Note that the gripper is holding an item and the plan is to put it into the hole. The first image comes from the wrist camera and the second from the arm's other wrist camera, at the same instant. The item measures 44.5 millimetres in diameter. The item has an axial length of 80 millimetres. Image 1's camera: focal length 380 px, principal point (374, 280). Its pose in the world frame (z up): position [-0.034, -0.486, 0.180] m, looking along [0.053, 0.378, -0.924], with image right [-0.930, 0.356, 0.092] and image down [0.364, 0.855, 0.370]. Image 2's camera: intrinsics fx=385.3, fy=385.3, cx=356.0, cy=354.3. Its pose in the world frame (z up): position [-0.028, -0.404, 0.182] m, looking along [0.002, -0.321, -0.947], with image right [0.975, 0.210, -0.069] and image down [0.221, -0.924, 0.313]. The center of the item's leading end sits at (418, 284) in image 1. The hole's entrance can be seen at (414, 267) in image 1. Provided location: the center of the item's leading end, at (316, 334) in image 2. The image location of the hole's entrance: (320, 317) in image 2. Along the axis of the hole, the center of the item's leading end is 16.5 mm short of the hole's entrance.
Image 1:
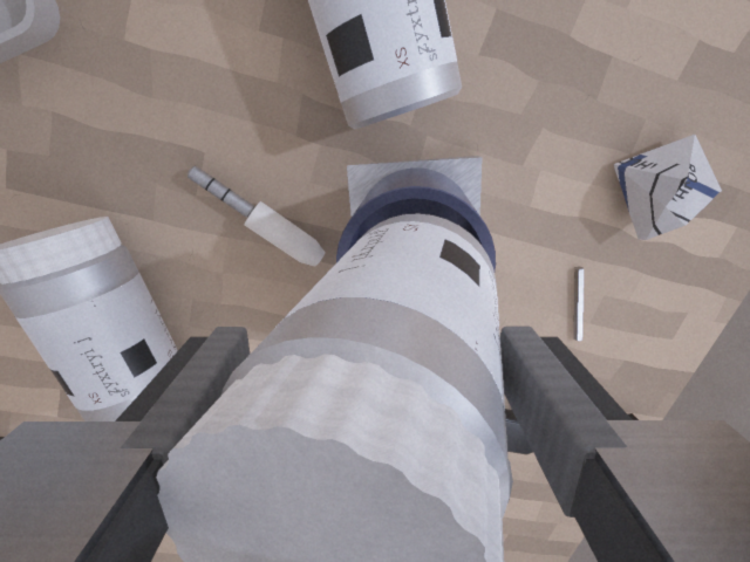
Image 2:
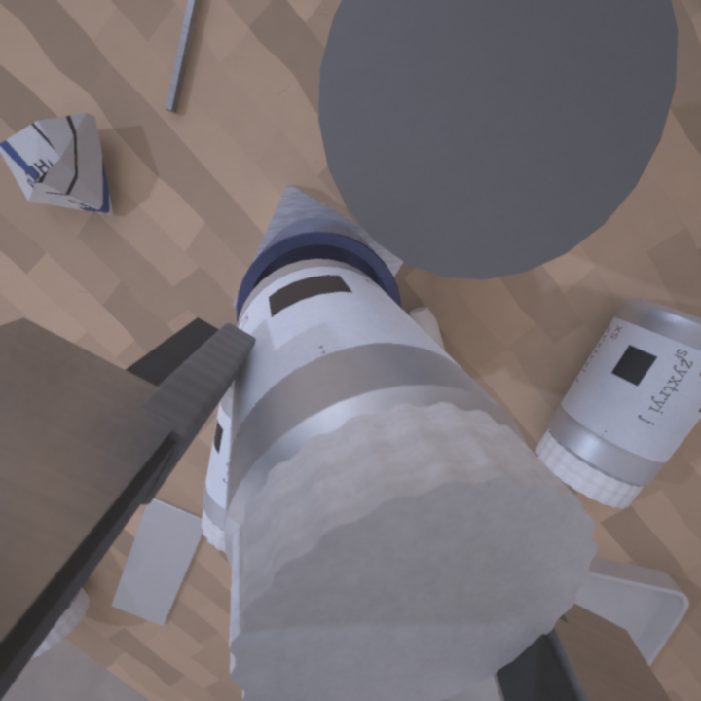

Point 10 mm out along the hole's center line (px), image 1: (414, 278)
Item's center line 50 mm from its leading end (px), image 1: (377, 394)
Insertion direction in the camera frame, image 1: [0.10, -0.38, 0.92]
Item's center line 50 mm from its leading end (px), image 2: (360, 445)
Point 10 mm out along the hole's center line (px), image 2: (321, 327)
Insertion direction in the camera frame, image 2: [-0.10, -0.40, 0.91]
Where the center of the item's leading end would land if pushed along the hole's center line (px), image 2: (316, 316)
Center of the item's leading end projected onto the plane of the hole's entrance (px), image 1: (418, 266)
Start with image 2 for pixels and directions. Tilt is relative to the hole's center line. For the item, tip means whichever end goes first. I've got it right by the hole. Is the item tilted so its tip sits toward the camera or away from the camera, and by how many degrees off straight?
Tip toward the camera, 3.4°
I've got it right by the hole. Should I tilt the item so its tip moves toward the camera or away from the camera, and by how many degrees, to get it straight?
Tip away from the camera, 3.4°
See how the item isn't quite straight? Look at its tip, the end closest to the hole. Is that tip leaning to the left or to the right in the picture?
Left
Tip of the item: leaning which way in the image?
Left
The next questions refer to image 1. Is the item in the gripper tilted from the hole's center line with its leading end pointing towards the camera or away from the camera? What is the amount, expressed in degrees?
Towards, 1.3 deg
